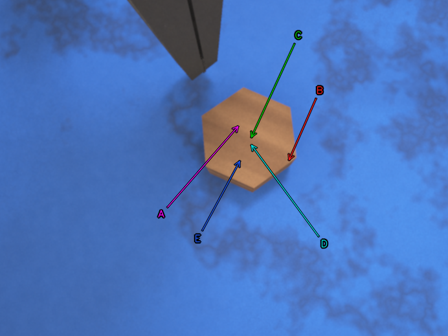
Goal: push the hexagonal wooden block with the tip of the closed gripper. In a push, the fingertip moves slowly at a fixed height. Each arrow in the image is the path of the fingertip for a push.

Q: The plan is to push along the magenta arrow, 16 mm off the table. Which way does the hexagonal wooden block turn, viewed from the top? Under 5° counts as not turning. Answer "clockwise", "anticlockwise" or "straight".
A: clockwise
